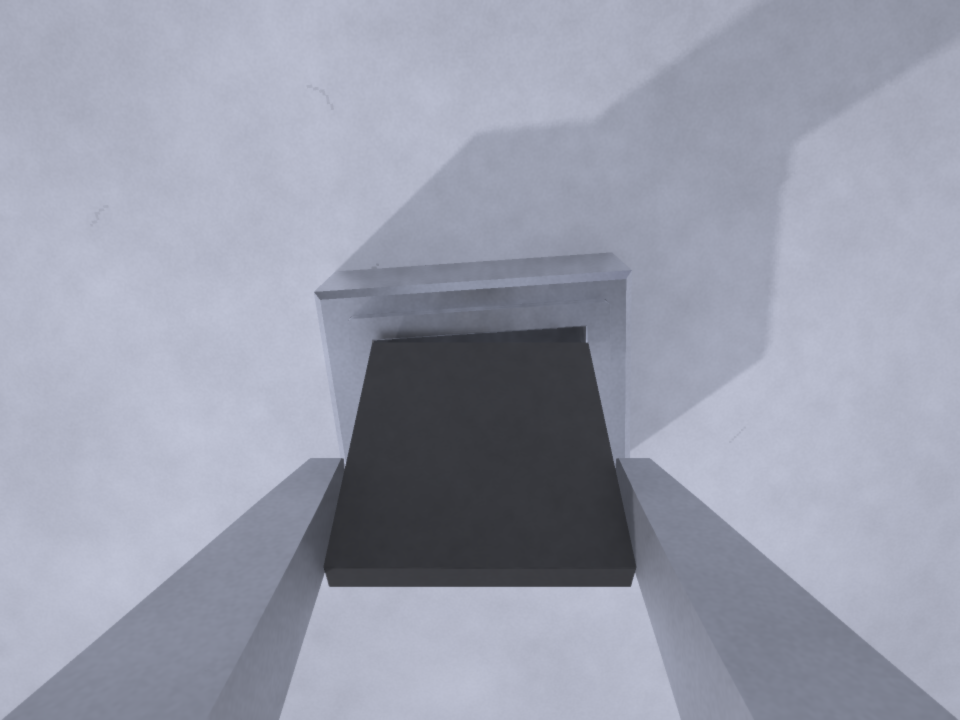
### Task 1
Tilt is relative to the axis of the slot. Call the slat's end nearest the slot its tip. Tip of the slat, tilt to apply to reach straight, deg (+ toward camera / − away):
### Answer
-20°
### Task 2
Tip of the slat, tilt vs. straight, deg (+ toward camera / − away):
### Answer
20°
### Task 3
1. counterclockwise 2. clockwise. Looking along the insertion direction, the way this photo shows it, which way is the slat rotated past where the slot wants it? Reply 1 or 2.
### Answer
2
